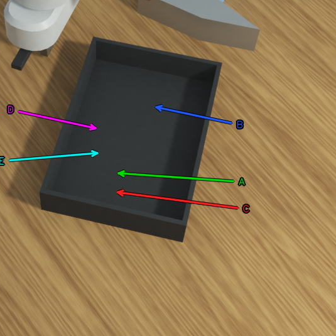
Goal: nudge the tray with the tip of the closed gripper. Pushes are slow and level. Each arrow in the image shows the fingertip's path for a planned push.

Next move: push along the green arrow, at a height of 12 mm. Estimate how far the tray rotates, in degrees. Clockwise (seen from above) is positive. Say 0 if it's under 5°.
31
